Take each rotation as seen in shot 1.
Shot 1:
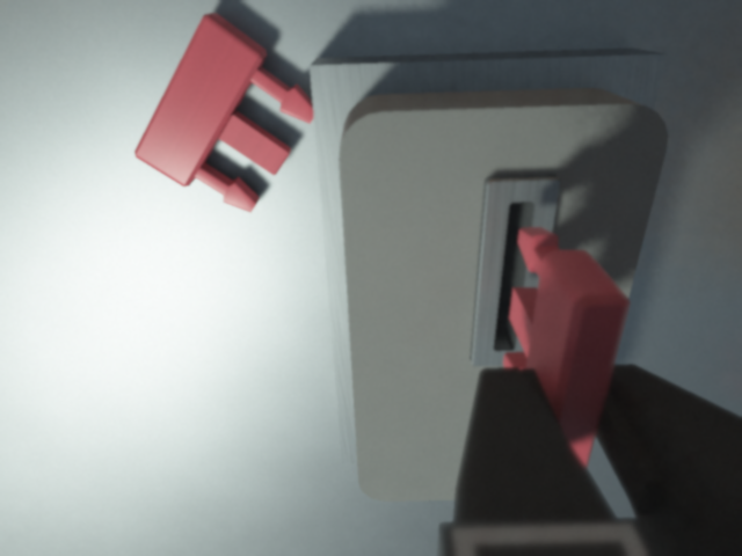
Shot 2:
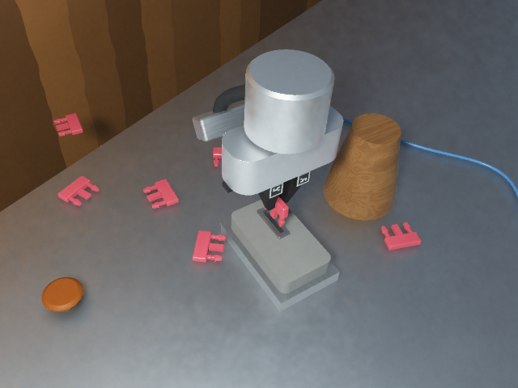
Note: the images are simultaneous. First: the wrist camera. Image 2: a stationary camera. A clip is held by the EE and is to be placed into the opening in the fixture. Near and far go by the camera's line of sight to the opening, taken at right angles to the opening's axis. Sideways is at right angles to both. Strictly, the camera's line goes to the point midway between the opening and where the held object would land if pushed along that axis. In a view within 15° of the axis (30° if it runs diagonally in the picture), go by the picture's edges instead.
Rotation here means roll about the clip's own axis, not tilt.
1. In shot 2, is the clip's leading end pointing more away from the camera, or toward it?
Away

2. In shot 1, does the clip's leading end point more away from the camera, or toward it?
Away

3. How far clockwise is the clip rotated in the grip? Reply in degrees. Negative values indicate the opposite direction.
0
